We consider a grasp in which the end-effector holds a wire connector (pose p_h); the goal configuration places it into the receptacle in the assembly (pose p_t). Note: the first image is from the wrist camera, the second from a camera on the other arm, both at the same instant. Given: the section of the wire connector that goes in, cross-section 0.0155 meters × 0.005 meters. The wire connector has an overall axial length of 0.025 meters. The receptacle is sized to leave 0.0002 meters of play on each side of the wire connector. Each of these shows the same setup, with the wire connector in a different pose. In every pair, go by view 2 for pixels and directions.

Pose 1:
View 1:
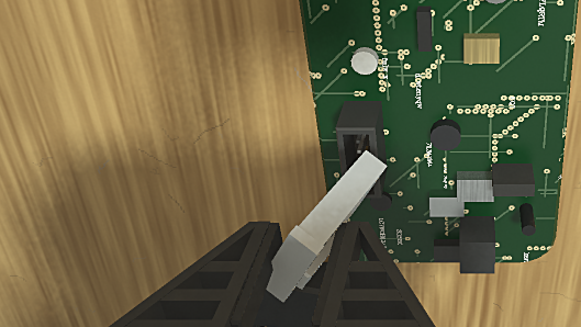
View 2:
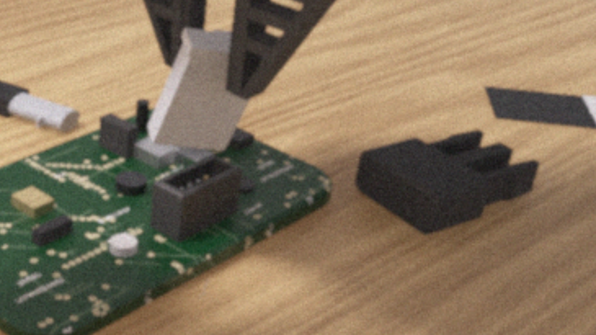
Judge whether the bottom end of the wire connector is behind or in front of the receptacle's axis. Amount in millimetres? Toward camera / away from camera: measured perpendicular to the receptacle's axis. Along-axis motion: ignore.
in front, 0.8 mm
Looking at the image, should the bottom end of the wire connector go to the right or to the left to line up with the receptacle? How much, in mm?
right, 3.3 mm
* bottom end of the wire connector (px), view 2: [185, 139]
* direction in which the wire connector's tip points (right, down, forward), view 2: [-0.30, 0.62, 0.73]

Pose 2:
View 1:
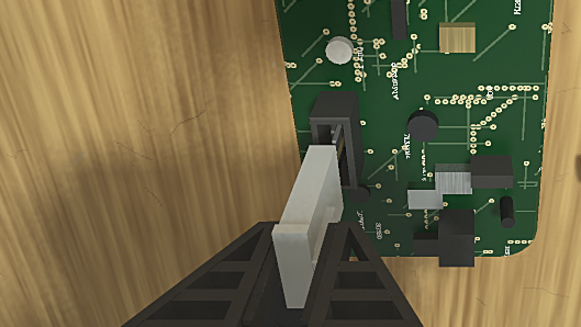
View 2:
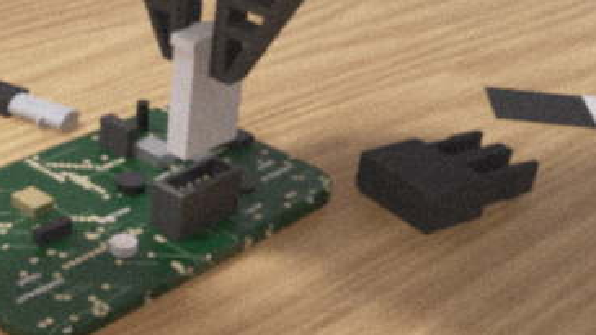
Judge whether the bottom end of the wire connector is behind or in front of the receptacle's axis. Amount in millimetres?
0.0 mm
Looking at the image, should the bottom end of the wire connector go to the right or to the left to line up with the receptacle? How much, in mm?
0.0 mm
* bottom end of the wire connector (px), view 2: [201, 145]
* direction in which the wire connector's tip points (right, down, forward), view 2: [-0.05, 0.82, 0.56]

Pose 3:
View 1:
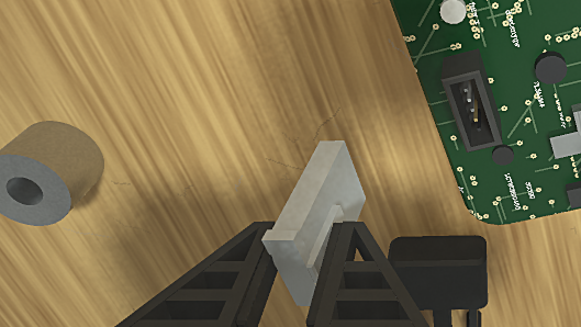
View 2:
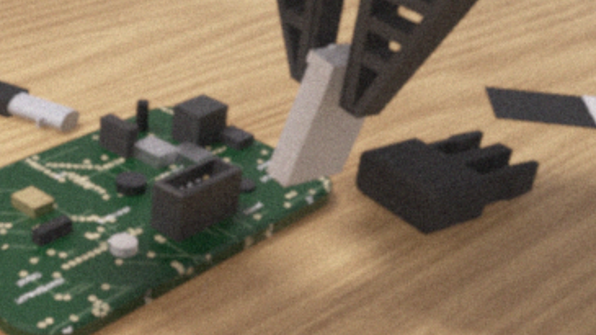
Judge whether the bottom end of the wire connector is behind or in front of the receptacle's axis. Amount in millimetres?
in front, 16.3 mm
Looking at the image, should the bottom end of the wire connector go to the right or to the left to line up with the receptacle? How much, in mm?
left, 20.1 mm
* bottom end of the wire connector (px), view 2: [303, 173]
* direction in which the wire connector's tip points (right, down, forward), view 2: [-0.25, 0.76, 0.60]

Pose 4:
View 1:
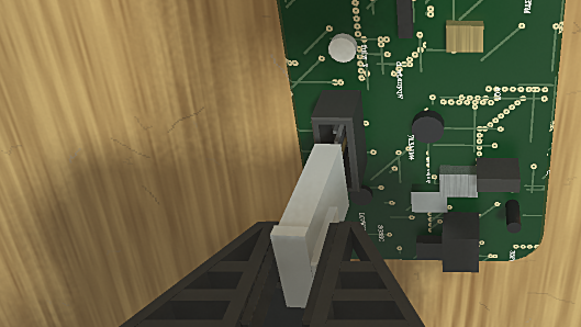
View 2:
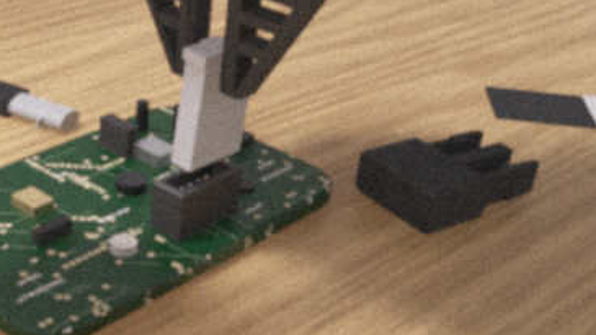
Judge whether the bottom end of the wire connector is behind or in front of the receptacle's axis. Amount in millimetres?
behind, 1.2 mm
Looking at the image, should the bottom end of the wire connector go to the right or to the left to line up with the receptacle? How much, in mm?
left, 1.0 mm
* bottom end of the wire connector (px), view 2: [205, 157]
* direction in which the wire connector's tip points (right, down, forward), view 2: [-0.10, 0.81, 0.57]

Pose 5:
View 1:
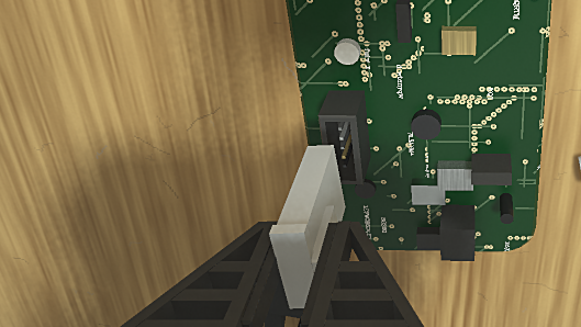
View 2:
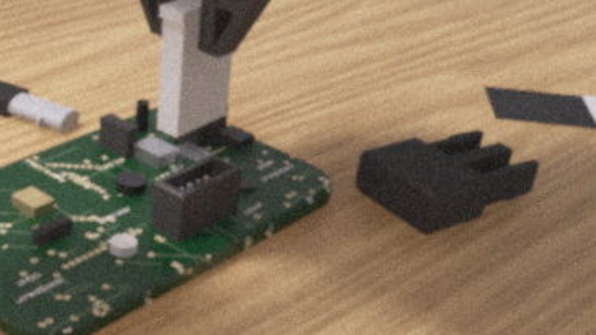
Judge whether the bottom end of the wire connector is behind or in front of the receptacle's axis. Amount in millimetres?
in front, 2.4 mm
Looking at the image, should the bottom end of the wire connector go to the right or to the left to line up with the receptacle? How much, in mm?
right, 2.2 mm
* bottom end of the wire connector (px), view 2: [192, 122]
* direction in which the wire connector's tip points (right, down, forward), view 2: [-0.04, 0.84, 0.55]
